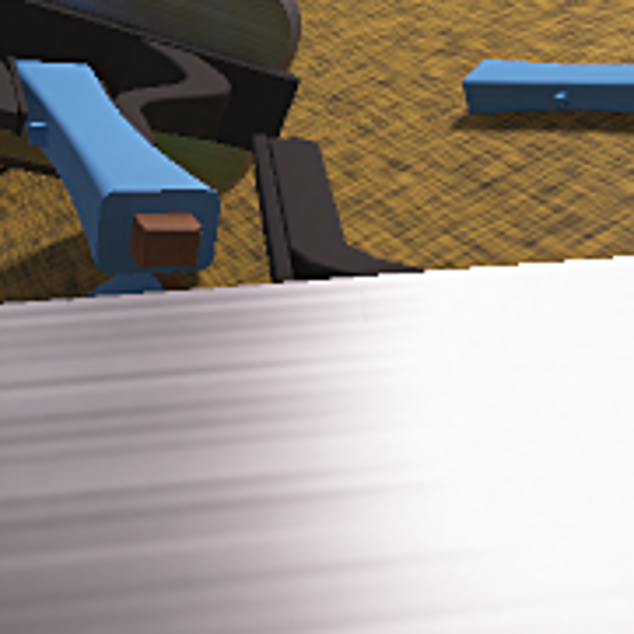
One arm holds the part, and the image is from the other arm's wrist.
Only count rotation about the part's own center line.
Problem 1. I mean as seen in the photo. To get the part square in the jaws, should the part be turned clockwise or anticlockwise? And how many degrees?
12° clockwise
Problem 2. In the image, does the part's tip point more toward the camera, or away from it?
Toward
